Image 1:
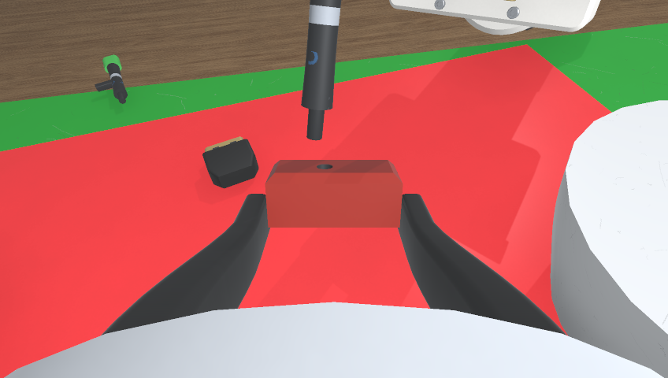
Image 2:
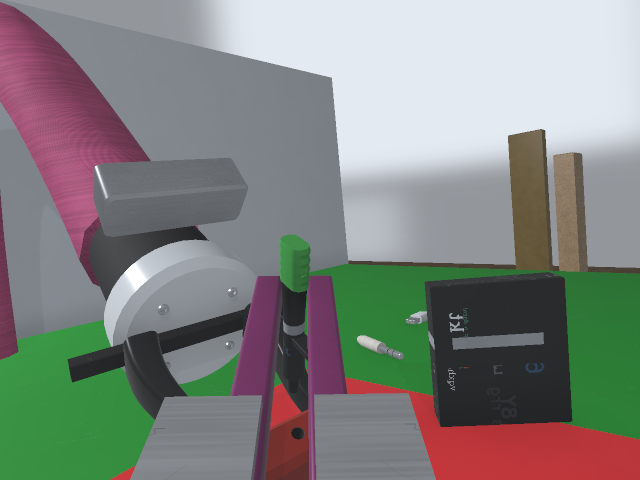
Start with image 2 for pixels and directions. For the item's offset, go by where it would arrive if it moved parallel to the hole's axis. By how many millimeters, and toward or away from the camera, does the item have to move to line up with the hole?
9 mm toward the camera.

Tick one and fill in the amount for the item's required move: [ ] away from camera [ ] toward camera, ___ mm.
Toward camera, 9 mm

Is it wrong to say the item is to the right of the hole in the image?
Yes

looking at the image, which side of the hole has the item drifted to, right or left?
left

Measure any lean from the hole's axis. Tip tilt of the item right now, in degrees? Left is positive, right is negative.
-7°

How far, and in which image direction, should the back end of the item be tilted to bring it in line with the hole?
7° to the right

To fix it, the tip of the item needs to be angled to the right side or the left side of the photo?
It needs to be angled to the left side.
